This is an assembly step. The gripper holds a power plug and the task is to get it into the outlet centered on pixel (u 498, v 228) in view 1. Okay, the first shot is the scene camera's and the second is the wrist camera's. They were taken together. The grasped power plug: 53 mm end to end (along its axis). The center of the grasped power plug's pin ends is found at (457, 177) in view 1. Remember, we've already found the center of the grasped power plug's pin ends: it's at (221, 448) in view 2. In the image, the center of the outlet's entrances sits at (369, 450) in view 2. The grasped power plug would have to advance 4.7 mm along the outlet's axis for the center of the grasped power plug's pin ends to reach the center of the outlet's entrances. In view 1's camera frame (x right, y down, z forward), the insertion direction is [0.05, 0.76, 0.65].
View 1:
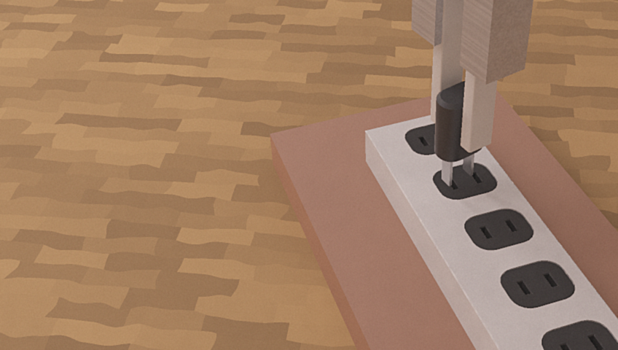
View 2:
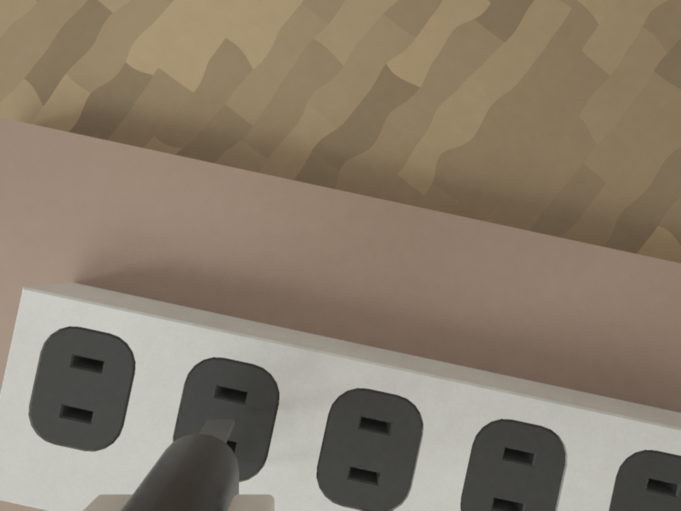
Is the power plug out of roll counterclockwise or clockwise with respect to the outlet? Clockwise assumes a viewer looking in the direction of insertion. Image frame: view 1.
counterclockwise

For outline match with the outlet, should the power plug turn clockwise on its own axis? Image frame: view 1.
yes

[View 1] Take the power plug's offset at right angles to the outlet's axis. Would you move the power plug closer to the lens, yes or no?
Yes

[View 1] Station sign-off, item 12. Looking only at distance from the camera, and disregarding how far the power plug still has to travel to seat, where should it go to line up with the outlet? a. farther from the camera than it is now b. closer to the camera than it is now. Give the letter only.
b

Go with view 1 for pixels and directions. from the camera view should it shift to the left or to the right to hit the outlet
to the right

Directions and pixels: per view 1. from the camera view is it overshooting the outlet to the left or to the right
to the left

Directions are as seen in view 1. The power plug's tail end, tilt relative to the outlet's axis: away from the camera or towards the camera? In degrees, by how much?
towards, 3.7°

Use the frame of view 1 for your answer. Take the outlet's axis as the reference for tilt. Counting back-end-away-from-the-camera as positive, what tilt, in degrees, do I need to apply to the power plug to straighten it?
3.7 degrees
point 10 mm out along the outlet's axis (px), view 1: (500, 213)
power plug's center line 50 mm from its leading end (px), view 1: (461, 97)
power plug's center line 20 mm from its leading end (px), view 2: (198, 495)
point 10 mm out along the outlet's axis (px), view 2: (372, 469)
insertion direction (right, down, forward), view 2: [0.00, 0.00, 1.00]
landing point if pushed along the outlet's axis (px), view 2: (226, 440)
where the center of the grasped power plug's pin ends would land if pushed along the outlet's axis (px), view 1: (456, 184)

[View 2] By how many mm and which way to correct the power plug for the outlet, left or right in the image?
35.1 mm right

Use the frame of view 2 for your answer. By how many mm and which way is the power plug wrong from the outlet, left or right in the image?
35.1 mm left
